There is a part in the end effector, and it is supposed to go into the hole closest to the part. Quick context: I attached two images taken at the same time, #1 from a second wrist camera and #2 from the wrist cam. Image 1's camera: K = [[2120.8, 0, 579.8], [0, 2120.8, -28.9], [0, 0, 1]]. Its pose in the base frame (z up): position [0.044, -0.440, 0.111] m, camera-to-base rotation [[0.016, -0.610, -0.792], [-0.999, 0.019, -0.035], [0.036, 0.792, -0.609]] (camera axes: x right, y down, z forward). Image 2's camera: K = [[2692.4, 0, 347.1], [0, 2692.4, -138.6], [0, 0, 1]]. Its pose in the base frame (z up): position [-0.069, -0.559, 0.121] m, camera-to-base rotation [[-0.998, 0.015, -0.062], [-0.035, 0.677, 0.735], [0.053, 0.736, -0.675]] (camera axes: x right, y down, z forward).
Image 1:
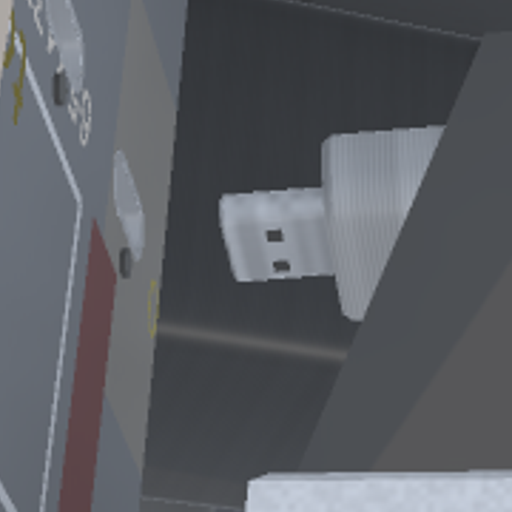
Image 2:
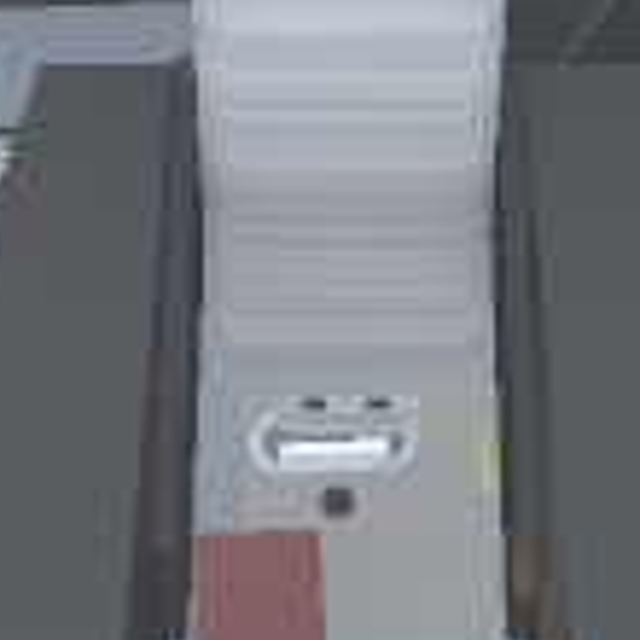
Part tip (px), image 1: (227, 239)
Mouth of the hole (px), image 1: (128, 206)
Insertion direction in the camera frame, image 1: [-1.00, 0.04, -0.01]
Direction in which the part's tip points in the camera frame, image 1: [-1.00, 0.08, -0.05]
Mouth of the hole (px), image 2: (334, 440)
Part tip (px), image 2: (346, 418)
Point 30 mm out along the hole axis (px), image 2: (332, 146)
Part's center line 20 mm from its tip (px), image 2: (347, 204)
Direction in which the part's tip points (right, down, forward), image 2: [0.00, 0.72, 0.70]
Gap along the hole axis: 6.7 mm
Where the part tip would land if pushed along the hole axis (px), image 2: (345, 476)
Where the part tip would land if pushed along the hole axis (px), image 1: (126, 243)
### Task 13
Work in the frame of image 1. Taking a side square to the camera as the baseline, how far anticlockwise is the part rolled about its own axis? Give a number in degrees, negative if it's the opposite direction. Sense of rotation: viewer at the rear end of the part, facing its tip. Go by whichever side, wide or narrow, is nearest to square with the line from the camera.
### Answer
-34
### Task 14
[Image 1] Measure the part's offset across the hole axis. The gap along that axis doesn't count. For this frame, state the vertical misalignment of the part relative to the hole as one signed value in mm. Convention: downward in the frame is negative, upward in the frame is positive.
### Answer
-2.5 mm
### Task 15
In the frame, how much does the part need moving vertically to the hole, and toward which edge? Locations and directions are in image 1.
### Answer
2.5 mm, toward the top edge
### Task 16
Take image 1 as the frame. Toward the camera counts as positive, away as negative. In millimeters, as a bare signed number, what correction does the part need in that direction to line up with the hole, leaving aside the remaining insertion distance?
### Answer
-0.8
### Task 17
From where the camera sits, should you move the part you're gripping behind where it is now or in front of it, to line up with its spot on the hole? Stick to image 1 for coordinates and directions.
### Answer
Behind
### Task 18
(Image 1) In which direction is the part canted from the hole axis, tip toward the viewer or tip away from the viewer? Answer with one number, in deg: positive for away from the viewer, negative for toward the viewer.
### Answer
-2
